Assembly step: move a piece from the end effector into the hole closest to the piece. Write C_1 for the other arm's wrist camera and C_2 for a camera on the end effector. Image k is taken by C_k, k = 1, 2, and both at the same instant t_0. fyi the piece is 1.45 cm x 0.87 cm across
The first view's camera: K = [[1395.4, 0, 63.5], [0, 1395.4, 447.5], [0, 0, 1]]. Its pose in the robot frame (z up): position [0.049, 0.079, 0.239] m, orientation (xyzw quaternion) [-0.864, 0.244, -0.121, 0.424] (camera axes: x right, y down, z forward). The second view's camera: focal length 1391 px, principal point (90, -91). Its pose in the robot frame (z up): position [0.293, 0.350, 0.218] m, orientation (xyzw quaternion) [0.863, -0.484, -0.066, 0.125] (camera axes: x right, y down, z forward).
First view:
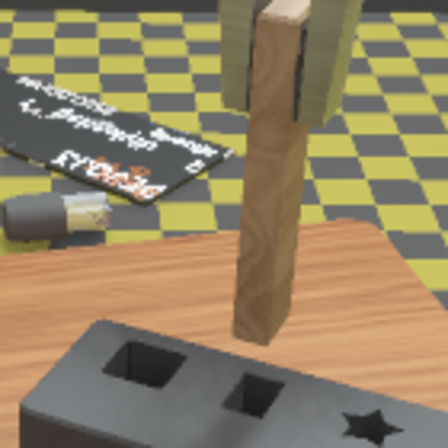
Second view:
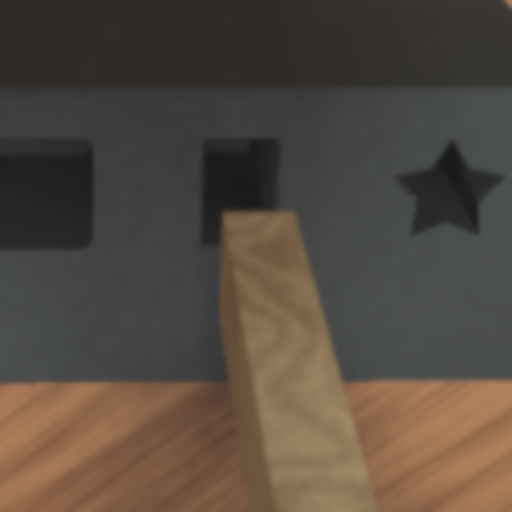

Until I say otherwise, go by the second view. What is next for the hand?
It's lined up and straight, so push it straight in.

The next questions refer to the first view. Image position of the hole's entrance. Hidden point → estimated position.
(253, 394)

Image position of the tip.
(260, 328)

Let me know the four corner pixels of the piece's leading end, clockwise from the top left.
(256, 311), (284, 318), (265, 346), (236, 339)

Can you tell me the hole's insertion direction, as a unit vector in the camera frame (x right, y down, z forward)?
[0.00, 0.79, 0.61]

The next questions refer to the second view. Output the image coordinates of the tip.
(255, 261)

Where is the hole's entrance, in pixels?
(239, 193)

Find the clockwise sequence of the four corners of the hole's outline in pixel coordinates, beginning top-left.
(204, 140), (279, 140), (274, 246), (201, 246)

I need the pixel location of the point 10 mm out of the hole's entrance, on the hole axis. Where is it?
(248, 230)

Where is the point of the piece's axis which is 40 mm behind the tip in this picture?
(303, 486)

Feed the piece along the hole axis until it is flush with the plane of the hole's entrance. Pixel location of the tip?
(239, 191)

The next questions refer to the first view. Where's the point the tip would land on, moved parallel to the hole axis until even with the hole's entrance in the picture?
(253, 393)

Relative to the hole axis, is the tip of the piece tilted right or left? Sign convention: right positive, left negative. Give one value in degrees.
1
